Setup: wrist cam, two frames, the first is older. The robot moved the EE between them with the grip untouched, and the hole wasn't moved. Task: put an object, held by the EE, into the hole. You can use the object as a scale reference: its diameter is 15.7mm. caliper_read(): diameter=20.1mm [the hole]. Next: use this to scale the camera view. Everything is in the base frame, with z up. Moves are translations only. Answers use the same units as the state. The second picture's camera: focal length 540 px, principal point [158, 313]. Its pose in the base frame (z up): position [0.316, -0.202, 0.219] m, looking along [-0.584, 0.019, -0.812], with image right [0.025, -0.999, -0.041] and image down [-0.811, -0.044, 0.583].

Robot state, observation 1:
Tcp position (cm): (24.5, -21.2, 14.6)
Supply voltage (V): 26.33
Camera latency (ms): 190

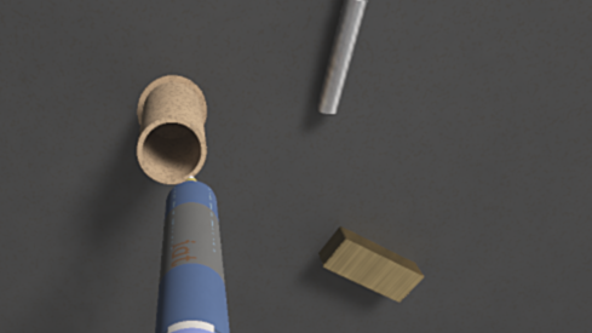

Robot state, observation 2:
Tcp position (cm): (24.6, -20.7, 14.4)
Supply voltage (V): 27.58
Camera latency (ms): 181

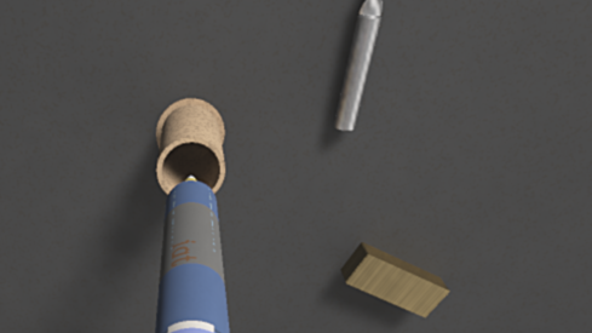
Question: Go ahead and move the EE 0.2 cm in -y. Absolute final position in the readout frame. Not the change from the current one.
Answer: (24.6, -20.9, 14.4)
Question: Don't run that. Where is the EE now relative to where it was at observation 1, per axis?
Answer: (0.1, 0.5, -0.2)
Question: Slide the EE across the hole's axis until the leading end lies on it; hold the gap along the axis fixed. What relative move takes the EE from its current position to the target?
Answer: (0.2, 0.0, 0.0)
